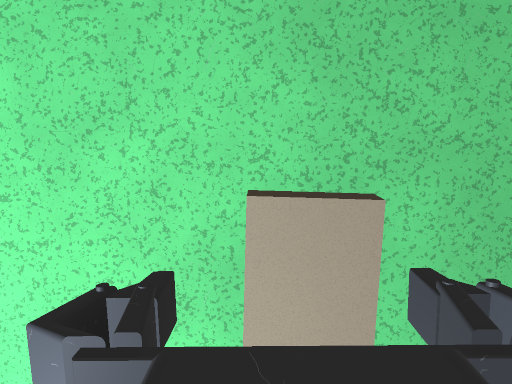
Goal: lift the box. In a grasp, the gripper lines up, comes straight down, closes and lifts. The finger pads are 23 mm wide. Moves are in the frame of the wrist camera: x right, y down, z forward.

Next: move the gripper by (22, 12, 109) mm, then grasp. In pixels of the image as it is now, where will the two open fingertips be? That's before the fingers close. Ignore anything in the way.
(240, 271) and (378, 270)

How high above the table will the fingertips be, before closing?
9 mm

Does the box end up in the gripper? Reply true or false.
true

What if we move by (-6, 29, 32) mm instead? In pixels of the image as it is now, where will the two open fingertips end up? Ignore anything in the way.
(177, 337) and (370, 335)

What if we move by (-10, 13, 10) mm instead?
(156, 319) and (375, 317)

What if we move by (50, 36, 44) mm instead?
(288, 341) and (471, 339)

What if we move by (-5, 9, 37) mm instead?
(181, 295) and (370, 293)

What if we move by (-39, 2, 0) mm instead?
(83, 302) and (314, 300)

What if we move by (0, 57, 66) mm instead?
(199, 363) and (363, 362)

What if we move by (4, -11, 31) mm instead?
(197, 257) and (391, 254)
